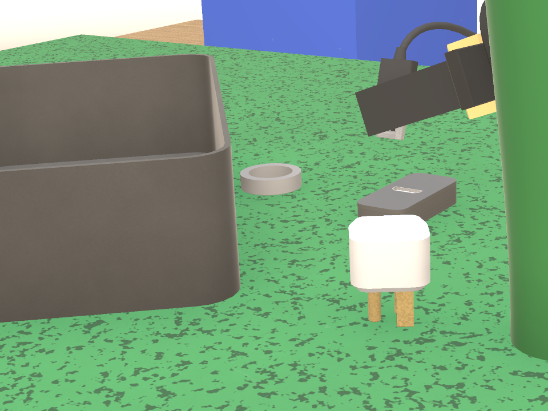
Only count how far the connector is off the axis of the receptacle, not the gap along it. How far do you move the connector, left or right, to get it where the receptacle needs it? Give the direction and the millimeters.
8 mm right
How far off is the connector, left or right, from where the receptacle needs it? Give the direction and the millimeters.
8 mm left
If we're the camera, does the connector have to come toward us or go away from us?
away from us
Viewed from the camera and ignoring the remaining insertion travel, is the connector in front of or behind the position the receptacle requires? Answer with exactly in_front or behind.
in_front
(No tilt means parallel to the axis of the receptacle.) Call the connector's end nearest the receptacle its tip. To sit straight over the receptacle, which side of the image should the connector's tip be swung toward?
Right
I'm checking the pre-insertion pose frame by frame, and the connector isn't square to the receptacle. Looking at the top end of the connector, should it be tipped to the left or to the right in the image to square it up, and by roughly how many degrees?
To the left, about 9°
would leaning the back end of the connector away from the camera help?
no
